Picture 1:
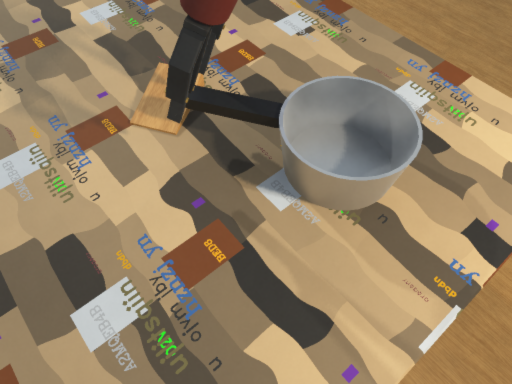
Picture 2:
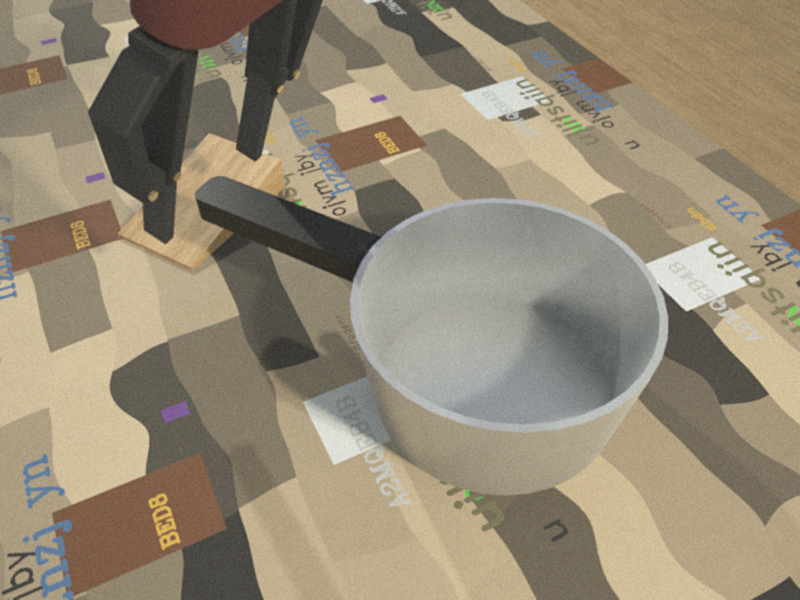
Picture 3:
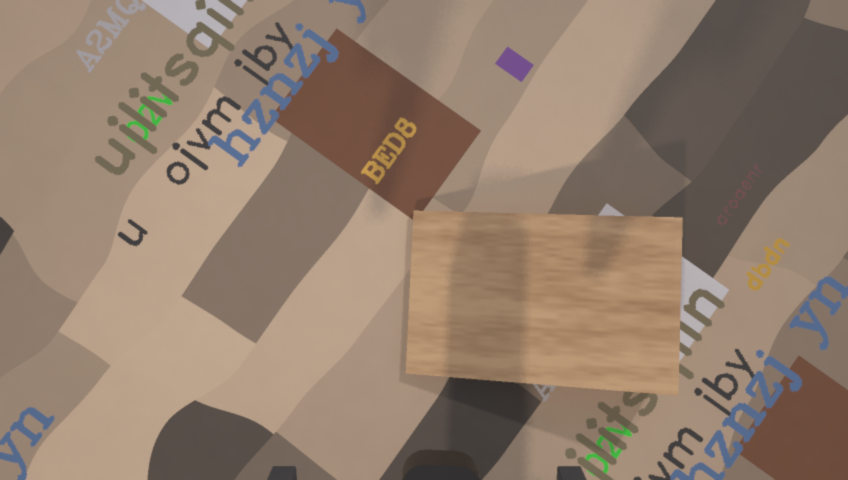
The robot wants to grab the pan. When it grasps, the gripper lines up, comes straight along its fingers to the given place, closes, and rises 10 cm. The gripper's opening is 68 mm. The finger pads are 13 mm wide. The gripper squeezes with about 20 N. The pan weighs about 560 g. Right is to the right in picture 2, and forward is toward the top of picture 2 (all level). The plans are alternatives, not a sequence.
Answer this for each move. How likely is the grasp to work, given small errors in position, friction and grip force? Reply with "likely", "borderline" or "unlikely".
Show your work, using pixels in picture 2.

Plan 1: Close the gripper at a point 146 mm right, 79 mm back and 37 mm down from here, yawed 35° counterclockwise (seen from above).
Open fingertips: (481, 299) and (512, 410)
Their height above the table: 25 mm
Way in: clear.
Between the pads: nothing. They close 20 mm short of it.
Answer: unlikely

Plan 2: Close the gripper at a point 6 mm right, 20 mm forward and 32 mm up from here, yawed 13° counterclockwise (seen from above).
Open fingertips: (182, 155) and (239, 81)
Their height above the table: 93 mm
Way in: clear.
Between the pads: nothing. They close 32 mm short of it.
Answer: unlikely
